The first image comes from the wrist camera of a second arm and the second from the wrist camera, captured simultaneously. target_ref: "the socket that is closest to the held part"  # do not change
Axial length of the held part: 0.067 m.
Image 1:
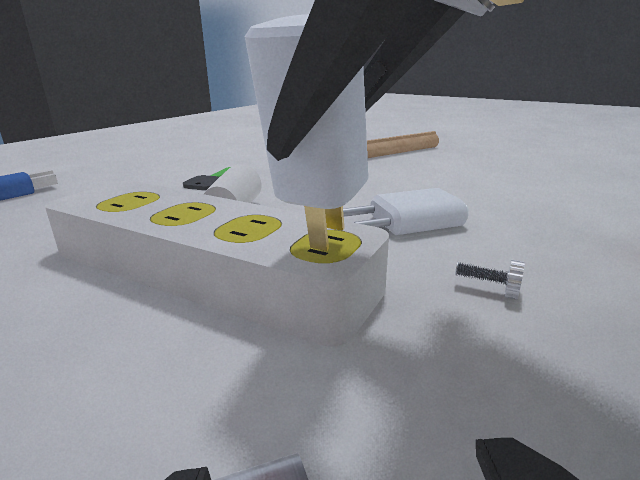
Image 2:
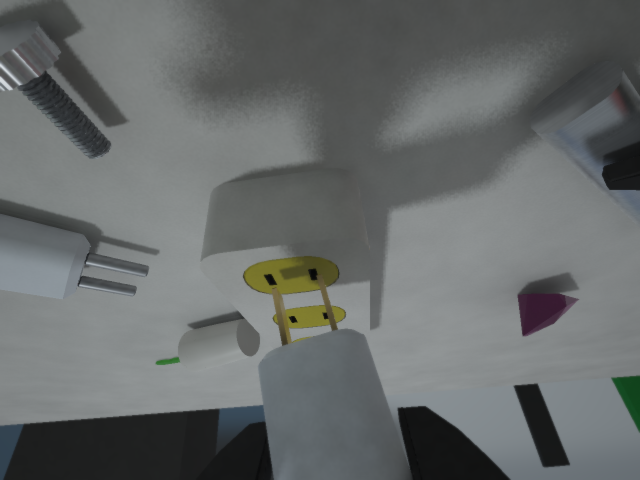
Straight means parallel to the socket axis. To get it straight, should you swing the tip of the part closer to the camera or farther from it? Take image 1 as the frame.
closer

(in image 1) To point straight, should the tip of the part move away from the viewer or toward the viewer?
toward

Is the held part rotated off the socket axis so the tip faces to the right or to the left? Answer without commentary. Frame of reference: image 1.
Right

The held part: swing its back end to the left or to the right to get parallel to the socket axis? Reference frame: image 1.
Right

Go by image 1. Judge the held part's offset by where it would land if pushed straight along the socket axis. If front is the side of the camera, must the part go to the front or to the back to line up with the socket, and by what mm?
To the back, 3 mm.

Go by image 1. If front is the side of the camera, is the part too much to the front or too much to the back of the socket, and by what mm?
Too much to the front, 3 mm.
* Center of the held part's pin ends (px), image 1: [327, 238]
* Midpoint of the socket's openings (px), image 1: [326, 244]
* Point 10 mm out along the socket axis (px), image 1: [326, 218]
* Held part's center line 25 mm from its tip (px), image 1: [320, 171]
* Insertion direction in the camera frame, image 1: [0.01, 0.91, 0.42]
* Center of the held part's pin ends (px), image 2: [298, 285]
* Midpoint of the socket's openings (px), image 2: [292, 277]
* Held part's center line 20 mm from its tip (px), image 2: [315, 356]
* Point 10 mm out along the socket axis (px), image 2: [292, 309]
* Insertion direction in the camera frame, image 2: [-0.07, -0.84, 0.54]
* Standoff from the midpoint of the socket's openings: 4 mm
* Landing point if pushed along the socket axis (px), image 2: [298, 273]
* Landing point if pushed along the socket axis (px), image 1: [327, 248]
